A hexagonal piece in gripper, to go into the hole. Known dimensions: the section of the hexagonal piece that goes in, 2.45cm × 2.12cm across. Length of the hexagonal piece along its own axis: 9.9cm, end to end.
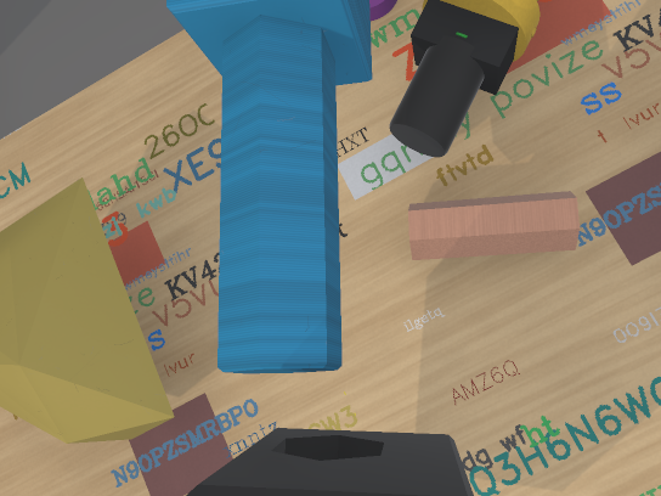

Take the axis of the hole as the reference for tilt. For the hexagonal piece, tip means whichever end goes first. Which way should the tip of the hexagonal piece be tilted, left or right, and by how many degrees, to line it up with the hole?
Left, 2 degrees
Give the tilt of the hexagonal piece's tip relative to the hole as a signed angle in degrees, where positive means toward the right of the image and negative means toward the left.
+2°
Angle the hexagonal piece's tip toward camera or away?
away
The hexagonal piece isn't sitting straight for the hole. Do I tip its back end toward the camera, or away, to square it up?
Toward
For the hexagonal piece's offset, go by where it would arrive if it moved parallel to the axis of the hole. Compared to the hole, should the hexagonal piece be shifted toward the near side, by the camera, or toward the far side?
Toward the far side, 5.7 mm.
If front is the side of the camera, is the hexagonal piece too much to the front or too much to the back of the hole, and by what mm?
Too much to the front, 5.7 mm.
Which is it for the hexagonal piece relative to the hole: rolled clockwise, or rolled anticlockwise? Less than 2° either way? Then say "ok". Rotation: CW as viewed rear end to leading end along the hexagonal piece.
Clockwise
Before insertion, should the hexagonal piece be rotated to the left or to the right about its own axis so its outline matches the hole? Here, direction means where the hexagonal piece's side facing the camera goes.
Right
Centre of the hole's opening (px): (330, 446)
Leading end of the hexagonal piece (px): (282, 371)
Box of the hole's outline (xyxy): [272, 435, 383, 460]
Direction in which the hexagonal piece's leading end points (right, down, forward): [0.03, 0.98, -0.18]
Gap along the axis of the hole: 15.6 mm
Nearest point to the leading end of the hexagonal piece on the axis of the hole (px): (332, 369)
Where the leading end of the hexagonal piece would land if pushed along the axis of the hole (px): (279, 452)
